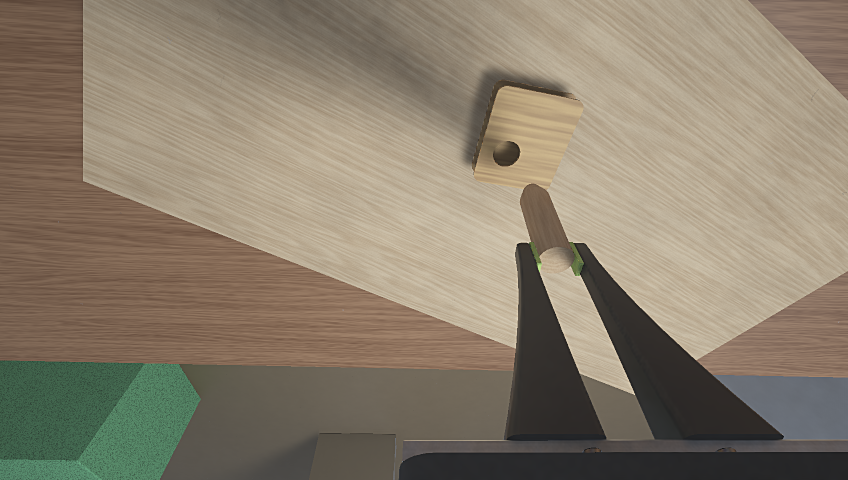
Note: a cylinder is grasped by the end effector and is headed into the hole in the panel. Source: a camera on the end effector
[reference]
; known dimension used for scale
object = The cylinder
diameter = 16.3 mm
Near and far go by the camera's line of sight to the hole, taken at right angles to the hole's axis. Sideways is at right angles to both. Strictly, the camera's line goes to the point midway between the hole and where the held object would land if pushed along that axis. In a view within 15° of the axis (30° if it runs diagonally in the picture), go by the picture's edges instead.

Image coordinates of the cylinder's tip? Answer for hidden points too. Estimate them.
(531, 190)
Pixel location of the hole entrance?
(506, 154)
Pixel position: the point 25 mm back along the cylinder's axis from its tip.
(540, 215)
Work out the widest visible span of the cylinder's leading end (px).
17
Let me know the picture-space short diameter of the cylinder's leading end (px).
13
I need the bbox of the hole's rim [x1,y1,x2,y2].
[493, 141, 520, 166]
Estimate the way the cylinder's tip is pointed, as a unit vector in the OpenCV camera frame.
[0.03, -0.65, 0.76]
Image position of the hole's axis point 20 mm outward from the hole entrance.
(512, 168)
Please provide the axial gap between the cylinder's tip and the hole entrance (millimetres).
25.0
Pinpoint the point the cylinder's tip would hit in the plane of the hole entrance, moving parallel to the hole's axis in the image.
(522, 171)
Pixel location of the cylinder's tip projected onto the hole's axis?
(514, 172)
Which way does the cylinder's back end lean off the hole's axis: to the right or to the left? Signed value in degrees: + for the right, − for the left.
-3
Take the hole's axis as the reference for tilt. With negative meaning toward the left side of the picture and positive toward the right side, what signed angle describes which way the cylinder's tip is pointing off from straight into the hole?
+3°
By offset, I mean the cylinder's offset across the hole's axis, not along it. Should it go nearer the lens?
Yes
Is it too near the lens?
No
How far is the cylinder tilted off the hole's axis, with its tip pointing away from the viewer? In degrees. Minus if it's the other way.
-1
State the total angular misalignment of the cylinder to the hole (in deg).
3
